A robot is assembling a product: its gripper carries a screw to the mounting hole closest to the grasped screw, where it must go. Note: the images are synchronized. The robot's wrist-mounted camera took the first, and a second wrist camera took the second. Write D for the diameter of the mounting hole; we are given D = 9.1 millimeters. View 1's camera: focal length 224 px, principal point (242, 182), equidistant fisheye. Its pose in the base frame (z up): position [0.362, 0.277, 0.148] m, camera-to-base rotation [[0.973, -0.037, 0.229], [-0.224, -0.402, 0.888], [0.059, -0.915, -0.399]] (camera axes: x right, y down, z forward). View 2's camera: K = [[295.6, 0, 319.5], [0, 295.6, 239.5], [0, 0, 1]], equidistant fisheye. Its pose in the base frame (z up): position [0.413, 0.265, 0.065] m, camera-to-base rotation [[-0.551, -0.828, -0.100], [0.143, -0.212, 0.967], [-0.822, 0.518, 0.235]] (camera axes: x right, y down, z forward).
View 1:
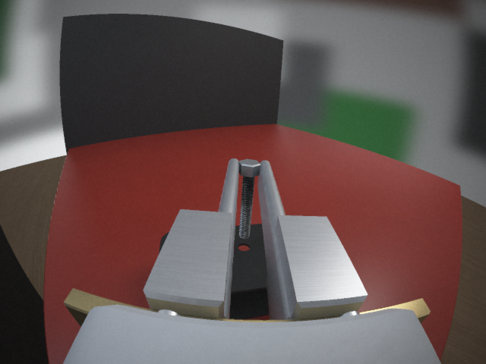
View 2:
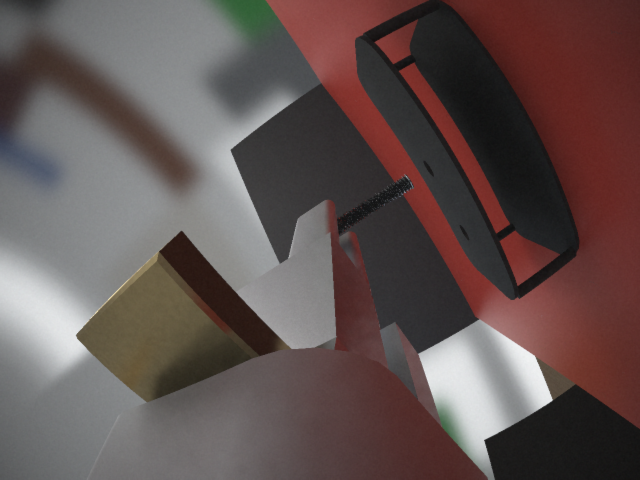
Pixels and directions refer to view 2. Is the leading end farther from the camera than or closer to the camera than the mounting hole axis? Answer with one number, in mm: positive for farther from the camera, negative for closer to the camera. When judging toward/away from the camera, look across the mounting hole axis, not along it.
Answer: 0.2
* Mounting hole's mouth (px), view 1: (243, 247)
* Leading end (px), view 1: (244, 235)
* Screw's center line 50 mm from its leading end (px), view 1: (249, 172)
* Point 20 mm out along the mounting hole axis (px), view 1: (245, 225)
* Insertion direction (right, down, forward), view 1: [-0.06, 0.92, 0.40]
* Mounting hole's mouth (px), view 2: (428, 168)
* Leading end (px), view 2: (410, 181)
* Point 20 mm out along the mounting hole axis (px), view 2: (393, 190)
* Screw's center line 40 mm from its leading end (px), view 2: (339, 225)
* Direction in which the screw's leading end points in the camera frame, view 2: [0.82, -0.52, -0.24]
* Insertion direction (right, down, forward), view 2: [0.82, -0.52, -0.24]
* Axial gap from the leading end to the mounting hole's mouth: 10.9 mm
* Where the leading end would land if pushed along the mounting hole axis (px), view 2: (428, 169)
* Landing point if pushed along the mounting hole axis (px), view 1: (243, 247)
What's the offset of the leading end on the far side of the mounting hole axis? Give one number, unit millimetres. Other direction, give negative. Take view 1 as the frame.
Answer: 0.0
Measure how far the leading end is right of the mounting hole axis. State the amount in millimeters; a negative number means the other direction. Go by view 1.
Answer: -0.3
